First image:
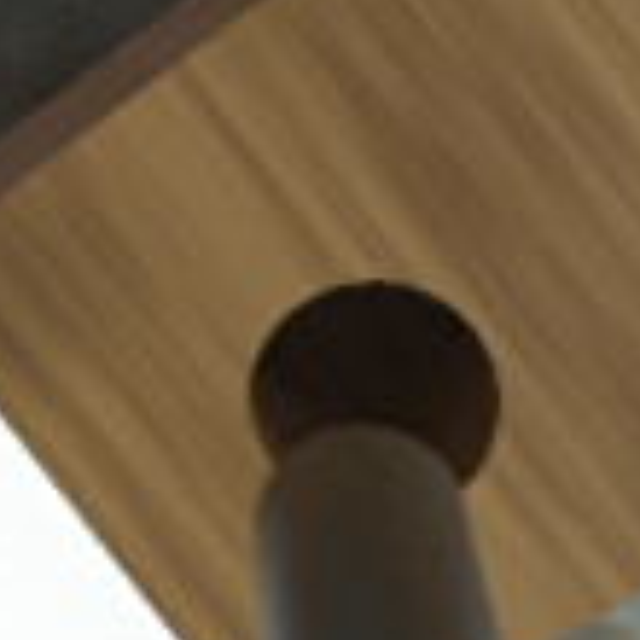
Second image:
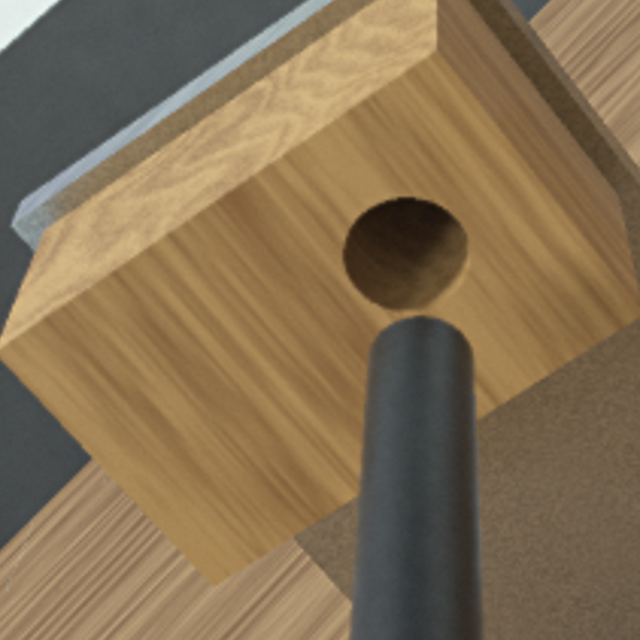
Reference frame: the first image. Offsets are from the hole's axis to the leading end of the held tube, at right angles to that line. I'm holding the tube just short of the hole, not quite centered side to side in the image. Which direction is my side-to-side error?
Leftward.
